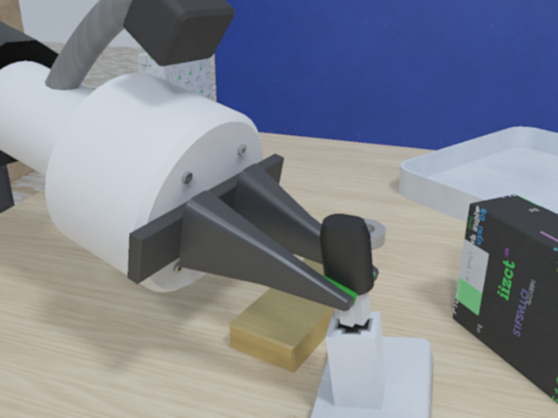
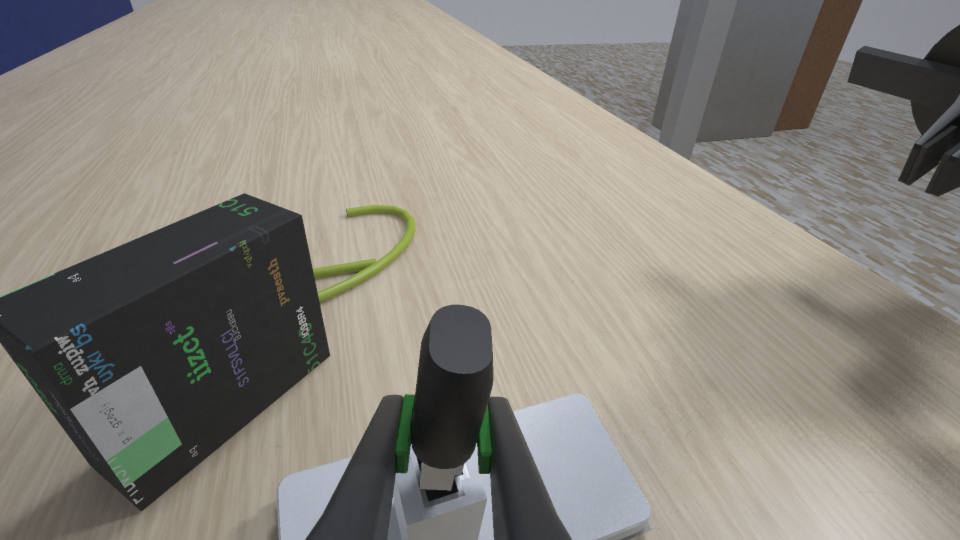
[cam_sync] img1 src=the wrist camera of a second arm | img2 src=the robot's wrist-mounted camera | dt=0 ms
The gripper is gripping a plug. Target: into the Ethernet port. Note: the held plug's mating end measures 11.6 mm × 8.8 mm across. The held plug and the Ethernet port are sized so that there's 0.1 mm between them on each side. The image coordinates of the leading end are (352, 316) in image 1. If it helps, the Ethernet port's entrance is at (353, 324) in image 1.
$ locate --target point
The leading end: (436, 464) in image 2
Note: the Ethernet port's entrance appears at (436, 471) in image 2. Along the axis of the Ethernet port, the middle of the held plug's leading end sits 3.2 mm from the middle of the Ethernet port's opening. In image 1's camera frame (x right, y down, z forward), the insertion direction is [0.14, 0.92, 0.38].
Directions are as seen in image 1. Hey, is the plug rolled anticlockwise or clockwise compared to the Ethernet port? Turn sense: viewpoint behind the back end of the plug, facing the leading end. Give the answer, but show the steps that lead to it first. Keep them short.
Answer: Across its leading end, its midline runs from (339, 313) to (366, 320)
Matched to the Ethernet port, that would run from (337, 316) to (368, 317)
So it's rolled about 18° clockwise
Final answer: clockwise
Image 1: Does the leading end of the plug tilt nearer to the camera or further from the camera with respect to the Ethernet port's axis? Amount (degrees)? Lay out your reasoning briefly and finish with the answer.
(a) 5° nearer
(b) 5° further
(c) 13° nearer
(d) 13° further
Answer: If it were straight, the plug would be seen about 57° from end-on
It's seen about 52° from end-on
Its back end leans 57 - 52 = 5° nearer to the camera, so its leading end points further from the camera
Final answer: b
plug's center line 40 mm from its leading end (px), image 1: (343, 225)
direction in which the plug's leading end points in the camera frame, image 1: [0.14, 0.88, 0.46]
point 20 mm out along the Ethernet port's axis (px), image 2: (438, 425)
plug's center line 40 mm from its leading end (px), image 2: (459, 343)
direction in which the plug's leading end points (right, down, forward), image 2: [-0.16, 0.76, 0.63]
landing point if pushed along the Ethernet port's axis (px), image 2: (436, 470)
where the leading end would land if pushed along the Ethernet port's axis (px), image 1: (353, 324)
